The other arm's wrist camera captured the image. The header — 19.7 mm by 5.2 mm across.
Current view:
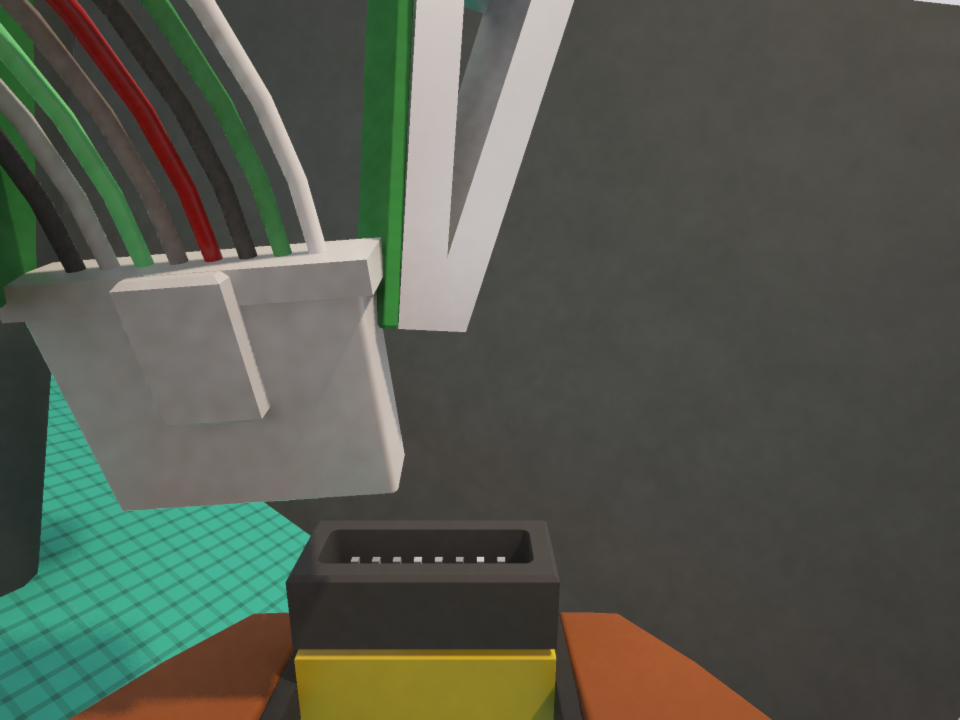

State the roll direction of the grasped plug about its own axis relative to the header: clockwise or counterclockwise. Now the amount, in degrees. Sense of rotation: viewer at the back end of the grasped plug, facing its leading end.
0 deg
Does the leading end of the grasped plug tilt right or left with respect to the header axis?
Right
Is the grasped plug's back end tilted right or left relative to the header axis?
Left
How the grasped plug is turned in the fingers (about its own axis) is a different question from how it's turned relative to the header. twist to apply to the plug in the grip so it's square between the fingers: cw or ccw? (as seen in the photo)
ccw
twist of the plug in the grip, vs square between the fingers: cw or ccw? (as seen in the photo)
cw
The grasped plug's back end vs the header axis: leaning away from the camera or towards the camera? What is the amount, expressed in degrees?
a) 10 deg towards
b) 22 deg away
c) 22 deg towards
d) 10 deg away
a
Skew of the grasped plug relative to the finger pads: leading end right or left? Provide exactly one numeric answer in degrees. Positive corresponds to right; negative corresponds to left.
16
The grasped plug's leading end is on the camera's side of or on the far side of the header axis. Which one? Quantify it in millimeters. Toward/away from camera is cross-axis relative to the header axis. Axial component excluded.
6.3 mm to the camera's side
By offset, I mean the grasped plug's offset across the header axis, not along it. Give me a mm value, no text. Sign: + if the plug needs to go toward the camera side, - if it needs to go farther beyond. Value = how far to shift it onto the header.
-6.3
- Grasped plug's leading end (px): (270, 483)
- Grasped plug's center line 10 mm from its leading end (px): (228, 358)
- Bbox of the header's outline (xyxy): [315, 529, 534, 563]
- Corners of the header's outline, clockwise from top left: (331, 529), (529, 529), (534, 563), (315, 563)
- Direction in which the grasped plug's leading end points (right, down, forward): [0.07, 0.89, 0.45]
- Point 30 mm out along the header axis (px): (417, 217)
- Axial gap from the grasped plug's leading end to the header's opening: 11.6 mm
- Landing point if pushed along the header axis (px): (286, 618)
